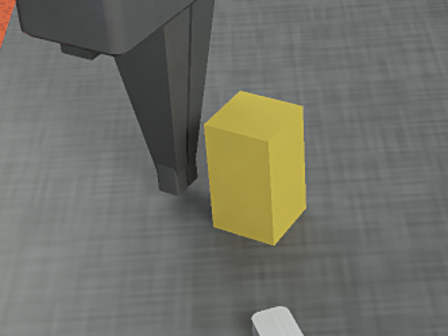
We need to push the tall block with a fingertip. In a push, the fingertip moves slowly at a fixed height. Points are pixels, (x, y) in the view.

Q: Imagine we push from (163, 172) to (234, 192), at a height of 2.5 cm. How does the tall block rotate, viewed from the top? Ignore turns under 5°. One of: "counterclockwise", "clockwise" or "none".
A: counterclockwise

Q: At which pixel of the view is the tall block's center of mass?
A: (257, 168)

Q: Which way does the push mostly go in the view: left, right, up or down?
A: right
